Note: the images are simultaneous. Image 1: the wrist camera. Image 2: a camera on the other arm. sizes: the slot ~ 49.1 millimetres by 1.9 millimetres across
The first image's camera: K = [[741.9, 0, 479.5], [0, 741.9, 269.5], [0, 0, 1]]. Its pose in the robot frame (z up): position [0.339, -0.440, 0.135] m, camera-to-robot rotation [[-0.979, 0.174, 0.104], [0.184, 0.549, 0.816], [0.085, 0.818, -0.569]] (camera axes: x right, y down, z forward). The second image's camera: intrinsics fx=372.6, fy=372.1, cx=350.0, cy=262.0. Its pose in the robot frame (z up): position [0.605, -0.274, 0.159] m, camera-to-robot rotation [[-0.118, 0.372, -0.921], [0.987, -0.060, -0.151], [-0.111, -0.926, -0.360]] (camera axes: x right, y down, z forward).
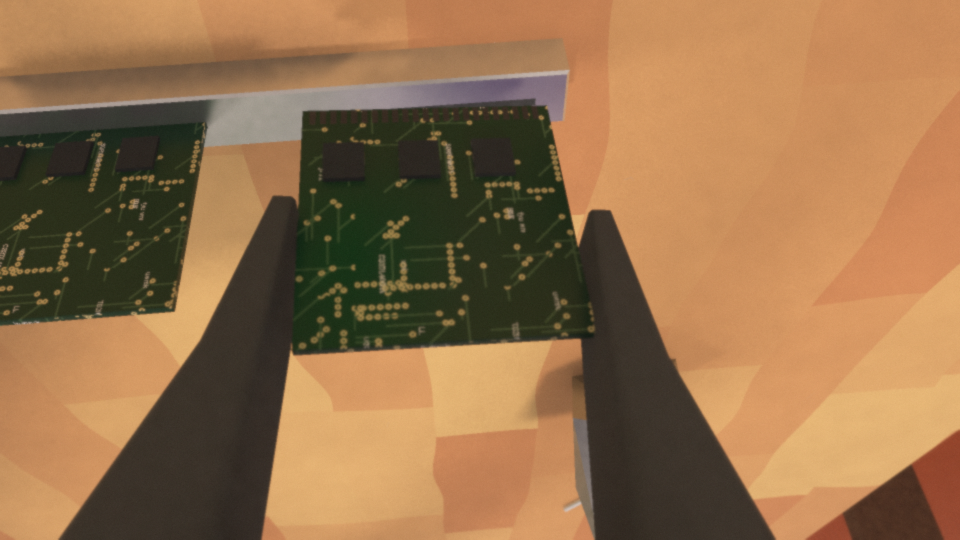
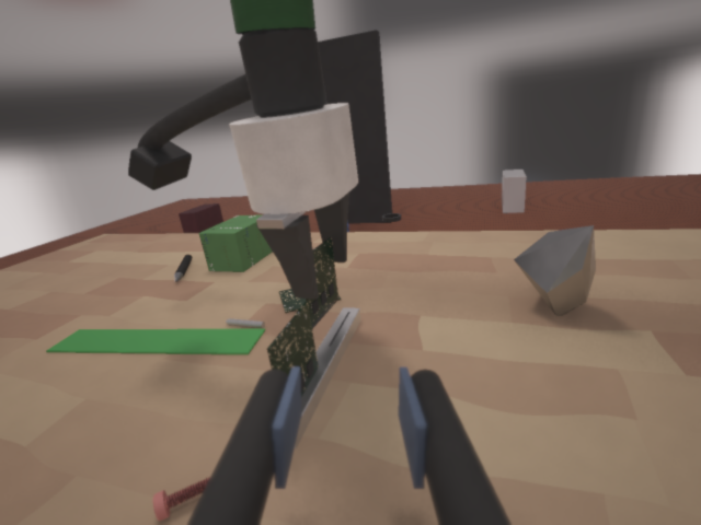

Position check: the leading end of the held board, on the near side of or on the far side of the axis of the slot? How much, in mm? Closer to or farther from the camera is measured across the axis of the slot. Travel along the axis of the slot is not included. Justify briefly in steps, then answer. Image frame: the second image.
The second image: leading end at x=325, y=313, slot at x=340, y=327
The first image: leading end at x=426, y=110, slot at x=425, y=109
Let g be the gap along the axis, d the offset away from the second image's camera, and s the offset to the right in the second image
s ≈ -9.3 mm
In the second image it looks 12.2 mm out along the axis: 0.86 g + 0.51 d + 0.01 s = 12.2
In the first image it looks 0.3 mm across the axis (right is positive): 0.91 d + 0.42 s = 0.3
Solving: g = 11.6 mm, d = 4.6 mm
Answer: far side, 4.6 mm
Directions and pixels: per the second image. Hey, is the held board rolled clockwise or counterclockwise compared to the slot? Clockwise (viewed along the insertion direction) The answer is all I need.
clockwise
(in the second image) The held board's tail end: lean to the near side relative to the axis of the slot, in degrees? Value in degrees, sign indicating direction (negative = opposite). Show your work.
If it were straight, the held board would be seen about 62° from end-on
It's seen about 62° from end-on
Its tail end leans 62 - 62 = 0°
Answer: 0
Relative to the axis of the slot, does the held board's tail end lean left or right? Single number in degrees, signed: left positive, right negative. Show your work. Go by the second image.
Leading end at x=325, y=313
50 mm back along its center line: x=317, y=251
If it were straight, that would be at x=316, y=252
The difference has a component of 1.1 px right
At about 1.4 px/mm, that's 1.1 / 1.4 = 0.8 mm
Its tail end leans asin(0.8 / 50) = 1° that way, so its leading end points left
Answer: -1
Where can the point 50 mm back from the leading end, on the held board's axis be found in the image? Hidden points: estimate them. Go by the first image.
x=446, y=325
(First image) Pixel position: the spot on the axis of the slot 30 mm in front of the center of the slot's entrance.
x=431, y=214
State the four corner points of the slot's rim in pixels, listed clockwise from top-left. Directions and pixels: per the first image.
x=313, y=114, x=535, y=98, x=534, y=105, x=315, y=120
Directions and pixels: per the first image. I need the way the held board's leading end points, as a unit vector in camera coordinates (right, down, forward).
[-0.10, -0.82, 0.56]
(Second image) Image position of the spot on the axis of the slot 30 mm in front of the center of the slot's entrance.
x=335, y=292
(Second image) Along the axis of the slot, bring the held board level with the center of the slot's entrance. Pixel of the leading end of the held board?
x=327, y=326
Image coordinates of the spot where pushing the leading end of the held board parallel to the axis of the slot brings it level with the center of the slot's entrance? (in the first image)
x=424, y=72
